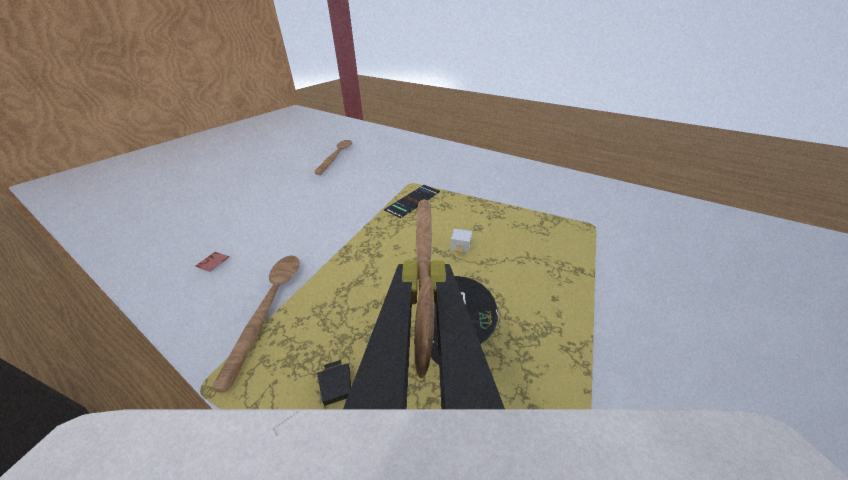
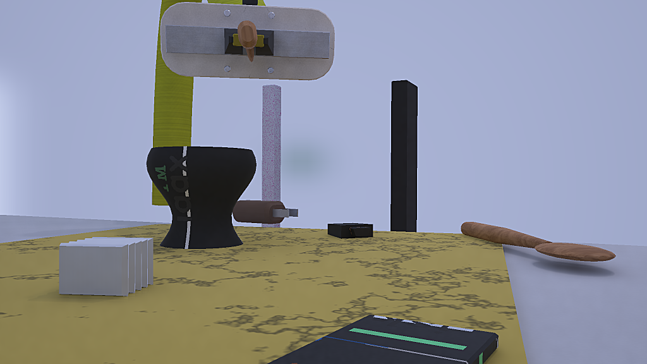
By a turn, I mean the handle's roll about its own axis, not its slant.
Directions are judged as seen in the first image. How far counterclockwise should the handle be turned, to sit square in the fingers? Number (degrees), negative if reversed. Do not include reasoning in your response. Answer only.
8

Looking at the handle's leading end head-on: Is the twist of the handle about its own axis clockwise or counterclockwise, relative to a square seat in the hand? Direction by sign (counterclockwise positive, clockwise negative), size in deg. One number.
8
